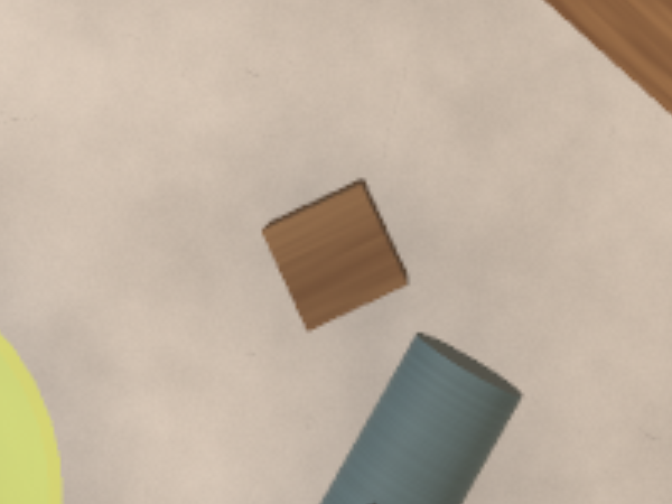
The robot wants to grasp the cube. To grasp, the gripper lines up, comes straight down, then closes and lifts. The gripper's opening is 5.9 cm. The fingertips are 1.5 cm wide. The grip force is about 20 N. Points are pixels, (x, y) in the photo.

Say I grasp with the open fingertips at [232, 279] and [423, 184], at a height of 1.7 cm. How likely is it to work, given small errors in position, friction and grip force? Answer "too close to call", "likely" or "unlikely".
likely
